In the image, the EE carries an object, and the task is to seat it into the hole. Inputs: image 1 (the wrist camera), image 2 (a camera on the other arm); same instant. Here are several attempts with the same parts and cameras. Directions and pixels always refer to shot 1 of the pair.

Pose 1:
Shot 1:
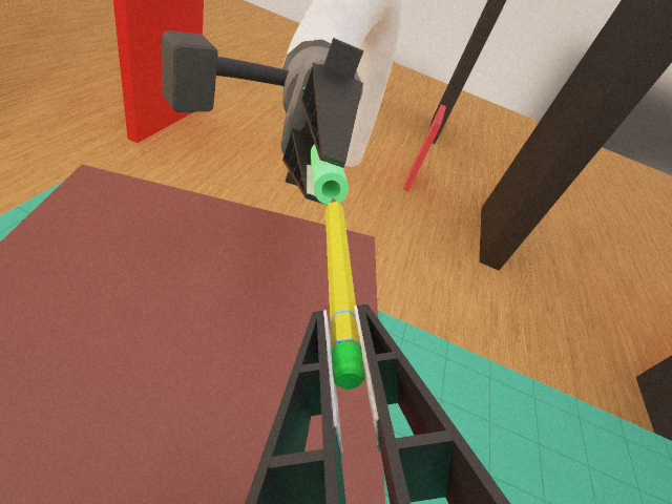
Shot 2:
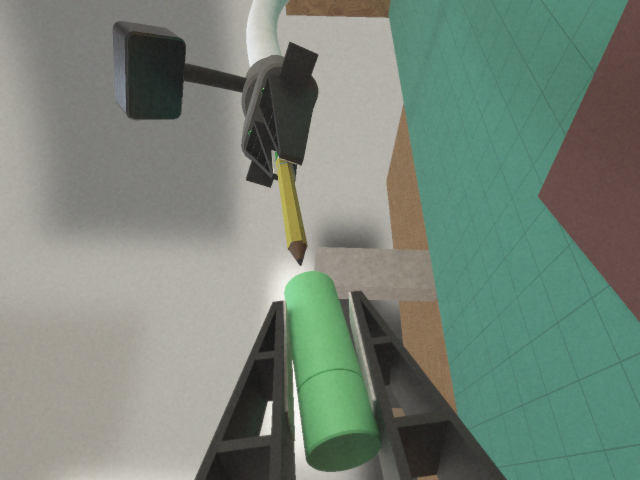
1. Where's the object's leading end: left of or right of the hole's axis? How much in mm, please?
right, 0.2 mm

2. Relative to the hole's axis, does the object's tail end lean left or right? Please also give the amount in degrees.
left, 2°

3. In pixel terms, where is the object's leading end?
(333, 198)

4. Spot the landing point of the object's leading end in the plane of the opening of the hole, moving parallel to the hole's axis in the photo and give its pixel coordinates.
(331, 186)

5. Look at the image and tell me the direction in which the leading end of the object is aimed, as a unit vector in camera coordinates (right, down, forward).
[-0.05, -0.56, 0.83]

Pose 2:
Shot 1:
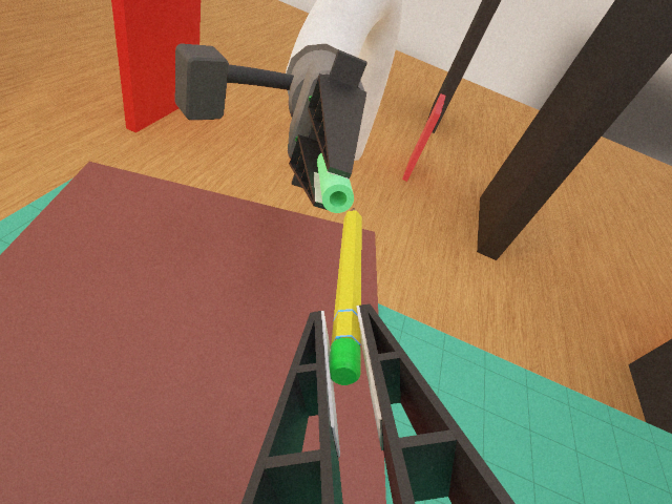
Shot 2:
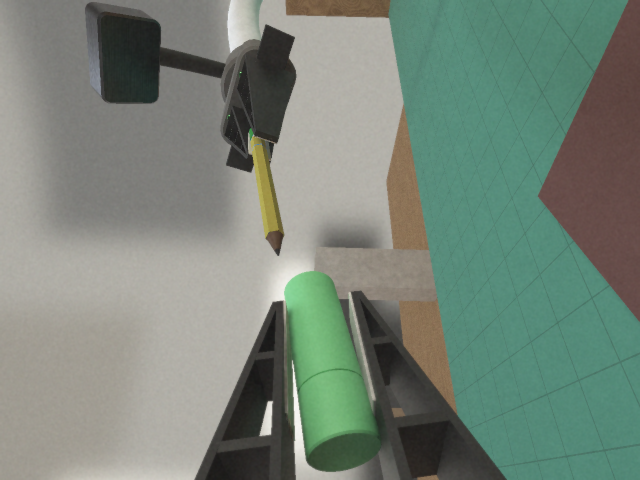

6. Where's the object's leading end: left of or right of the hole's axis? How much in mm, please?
right, 6.8 mm

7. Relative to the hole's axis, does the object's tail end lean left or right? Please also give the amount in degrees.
left, 7°

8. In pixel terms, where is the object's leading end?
(353, 208)

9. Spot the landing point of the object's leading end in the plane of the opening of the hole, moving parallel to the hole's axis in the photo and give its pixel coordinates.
(347, 185)

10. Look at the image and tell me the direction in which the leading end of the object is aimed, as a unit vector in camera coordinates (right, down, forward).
[0.06, -0.50, 0.86]

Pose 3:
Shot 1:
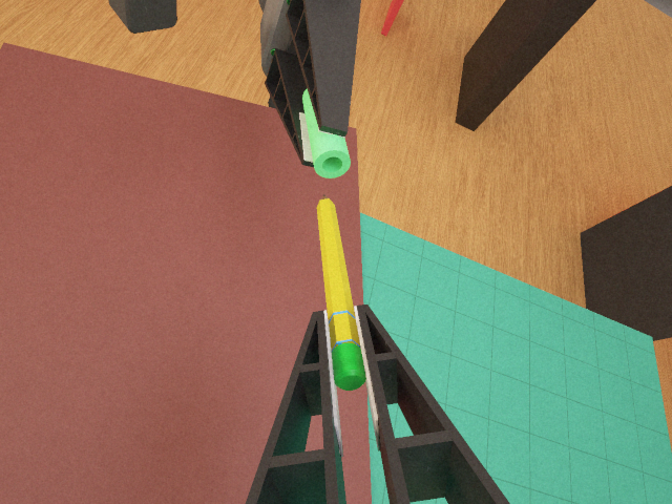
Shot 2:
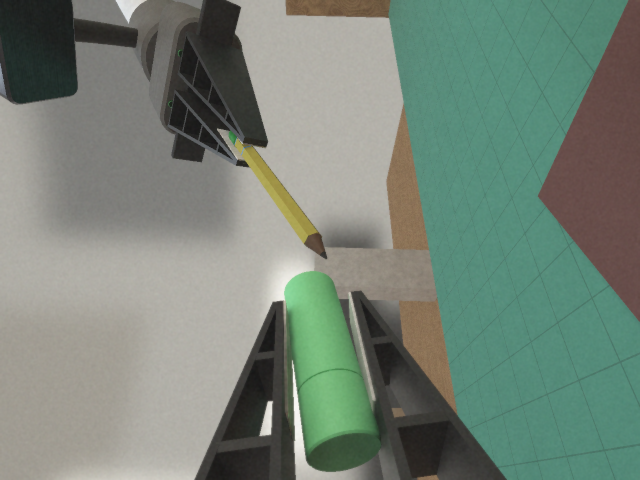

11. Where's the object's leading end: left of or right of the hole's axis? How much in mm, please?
left, 6.9 mm

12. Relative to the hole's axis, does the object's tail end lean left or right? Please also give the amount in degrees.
left, 1°

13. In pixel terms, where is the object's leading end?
(324, 195)

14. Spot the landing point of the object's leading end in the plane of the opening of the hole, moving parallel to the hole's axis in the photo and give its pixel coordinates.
(320, 176)

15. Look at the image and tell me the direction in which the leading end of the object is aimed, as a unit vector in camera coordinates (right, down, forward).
[-0.09, -0.57, 0.81]
